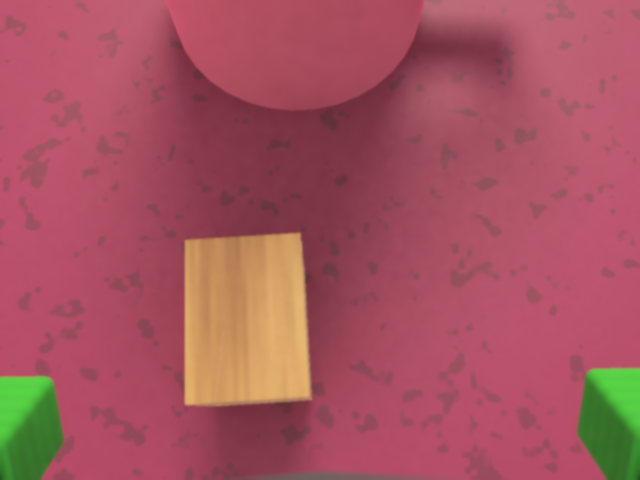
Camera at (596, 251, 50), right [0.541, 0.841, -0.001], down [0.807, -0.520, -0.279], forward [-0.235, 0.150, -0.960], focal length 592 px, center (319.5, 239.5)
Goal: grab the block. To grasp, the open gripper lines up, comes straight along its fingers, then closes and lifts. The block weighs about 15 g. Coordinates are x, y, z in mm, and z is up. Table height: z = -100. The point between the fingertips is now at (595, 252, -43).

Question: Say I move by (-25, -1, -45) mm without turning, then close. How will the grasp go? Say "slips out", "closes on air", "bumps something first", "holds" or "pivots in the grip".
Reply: holds

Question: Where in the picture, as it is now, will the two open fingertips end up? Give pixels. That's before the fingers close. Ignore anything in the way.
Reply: (92, 318) and (426, 314)

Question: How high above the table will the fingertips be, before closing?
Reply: 12 mm
